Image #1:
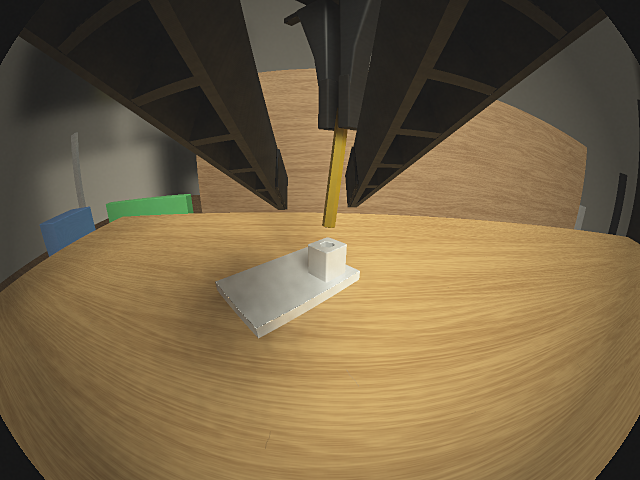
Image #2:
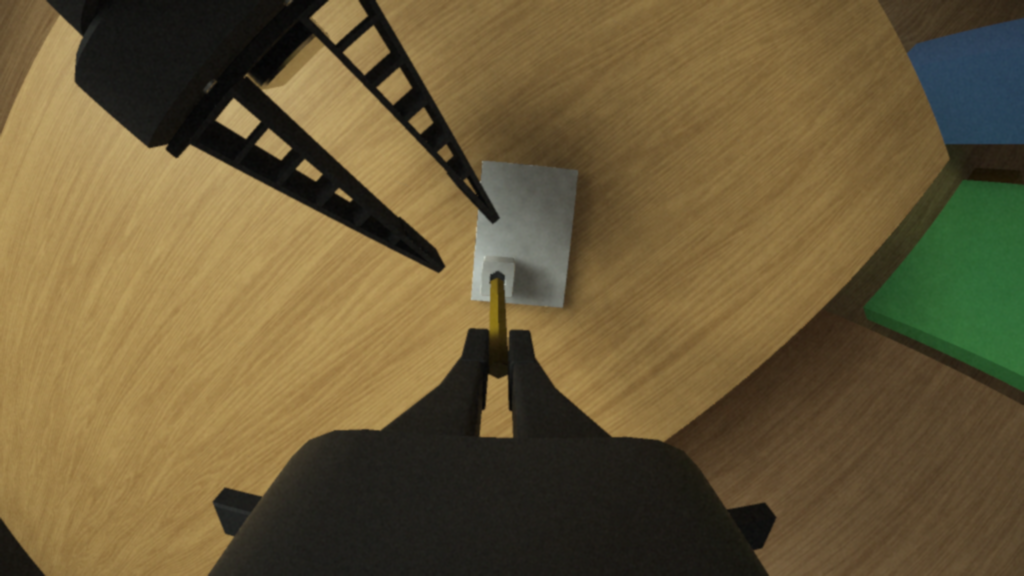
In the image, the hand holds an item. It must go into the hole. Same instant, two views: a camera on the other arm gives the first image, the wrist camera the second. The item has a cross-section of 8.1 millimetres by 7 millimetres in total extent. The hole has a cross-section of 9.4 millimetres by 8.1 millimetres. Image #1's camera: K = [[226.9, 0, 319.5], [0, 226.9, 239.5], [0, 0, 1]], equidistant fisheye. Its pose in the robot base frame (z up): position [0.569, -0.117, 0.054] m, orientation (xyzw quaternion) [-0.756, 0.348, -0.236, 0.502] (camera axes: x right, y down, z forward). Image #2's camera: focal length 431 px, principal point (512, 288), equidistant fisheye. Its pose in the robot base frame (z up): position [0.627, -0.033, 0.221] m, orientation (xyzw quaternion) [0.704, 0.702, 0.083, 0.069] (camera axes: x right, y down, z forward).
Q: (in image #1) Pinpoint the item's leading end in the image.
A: (328, 226)
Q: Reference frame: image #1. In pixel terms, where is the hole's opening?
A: (327, 244)
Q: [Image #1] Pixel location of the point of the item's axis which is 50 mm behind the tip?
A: (339, 145)
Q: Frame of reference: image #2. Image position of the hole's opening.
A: (497, 279)
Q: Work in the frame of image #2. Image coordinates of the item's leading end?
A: (497, 284)
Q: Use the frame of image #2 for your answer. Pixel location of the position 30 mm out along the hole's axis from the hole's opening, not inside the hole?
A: (496, 292)
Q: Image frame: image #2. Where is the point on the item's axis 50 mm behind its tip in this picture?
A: (498, 334)
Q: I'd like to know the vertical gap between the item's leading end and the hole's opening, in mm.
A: 11.5 mm
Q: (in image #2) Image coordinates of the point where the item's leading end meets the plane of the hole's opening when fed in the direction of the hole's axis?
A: (497, 280)
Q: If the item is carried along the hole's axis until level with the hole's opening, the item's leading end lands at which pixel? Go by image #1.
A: (328, 244)
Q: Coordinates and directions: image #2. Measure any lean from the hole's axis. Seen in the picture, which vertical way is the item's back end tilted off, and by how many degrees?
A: Down, 12°
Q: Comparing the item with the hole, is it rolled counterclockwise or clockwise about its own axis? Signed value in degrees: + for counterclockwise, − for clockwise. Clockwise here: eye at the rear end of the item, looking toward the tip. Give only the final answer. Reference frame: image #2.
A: 3
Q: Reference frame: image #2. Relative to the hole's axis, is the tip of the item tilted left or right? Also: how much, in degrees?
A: Left, 1°
